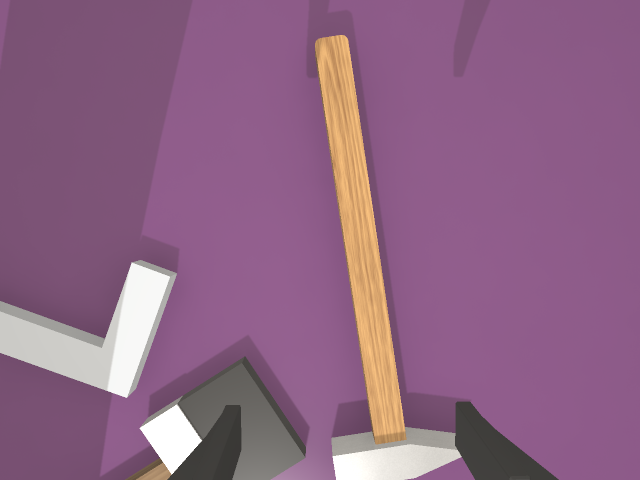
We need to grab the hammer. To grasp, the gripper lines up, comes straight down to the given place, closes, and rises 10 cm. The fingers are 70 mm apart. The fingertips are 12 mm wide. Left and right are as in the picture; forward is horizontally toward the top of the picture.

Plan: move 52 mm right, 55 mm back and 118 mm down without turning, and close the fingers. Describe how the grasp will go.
It's held firmly, and lifts cleanly.

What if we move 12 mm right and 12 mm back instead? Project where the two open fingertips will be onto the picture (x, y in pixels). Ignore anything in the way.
(278, 461) and (490, 458)

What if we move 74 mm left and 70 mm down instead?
(111, 356) and (256, 354)

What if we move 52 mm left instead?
(81, 427) and (296, 424)

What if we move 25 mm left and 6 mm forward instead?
(163, 410) and (378, 406)

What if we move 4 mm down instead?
(243, 421) and (451, 418)

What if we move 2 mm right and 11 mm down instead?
(252, 411) and (450, 408)

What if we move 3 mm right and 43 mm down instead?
(265, 377) and (430, 374)
